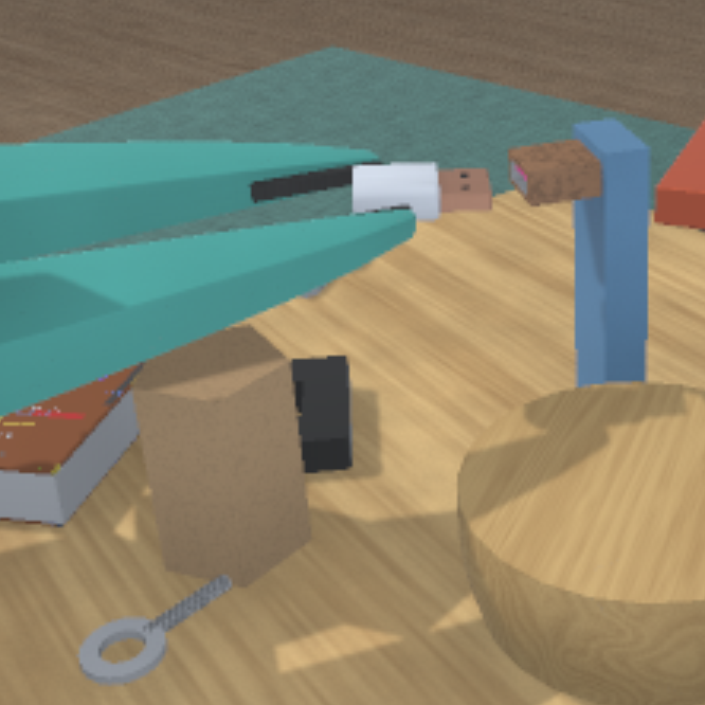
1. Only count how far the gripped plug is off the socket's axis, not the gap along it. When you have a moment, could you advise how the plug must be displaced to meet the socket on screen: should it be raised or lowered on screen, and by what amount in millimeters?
Raised, 1.6 mm
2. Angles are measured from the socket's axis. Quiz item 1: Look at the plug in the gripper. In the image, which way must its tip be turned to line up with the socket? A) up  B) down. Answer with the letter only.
A
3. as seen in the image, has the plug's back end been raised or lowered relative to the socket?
it's been raised.
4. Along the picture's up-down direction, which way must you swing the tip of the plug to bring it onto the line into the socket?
Upward
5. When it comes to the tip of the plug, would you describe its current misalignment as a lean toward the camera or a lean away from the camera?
Toward
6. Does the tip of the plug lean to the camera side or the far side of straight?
It leans to the camera side, by 9°.
